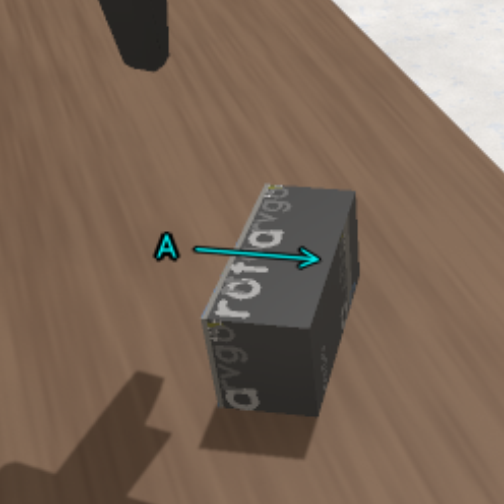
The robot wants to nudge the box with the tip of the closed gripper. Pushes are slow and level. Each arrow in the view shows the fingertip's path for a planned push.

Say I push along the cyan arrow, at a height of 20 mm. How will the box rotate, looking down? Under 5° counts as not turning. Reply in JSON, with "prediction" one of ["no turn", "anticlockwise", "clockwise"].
{"prediction": "clockwise"}
